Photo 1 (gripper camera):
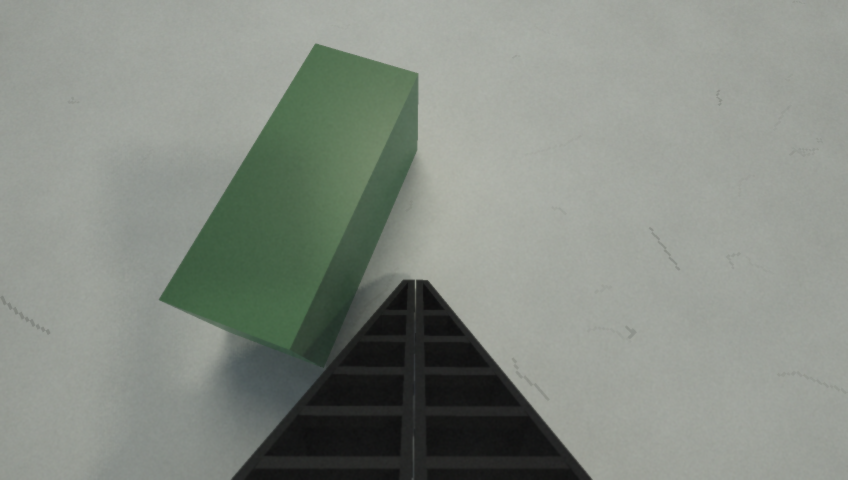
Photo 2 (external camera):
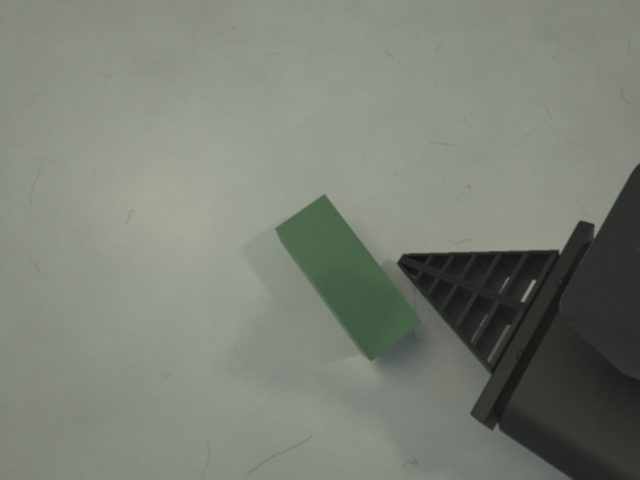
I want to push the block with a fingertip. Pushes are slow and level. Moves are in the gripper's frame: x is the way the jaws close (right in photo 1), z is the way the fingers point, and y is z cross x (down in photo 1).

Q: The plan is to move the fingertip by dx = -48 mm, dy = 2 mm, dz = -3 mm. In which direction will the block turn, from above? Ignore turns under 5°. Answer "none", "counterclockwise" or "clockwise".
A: clockwise

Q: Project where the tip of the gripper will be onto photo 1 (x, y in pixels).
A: [235, 310]

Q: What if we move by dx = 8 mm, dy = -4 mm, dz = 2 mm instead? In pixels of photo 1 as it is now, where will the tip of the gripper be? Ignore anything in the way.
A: [444, 282]
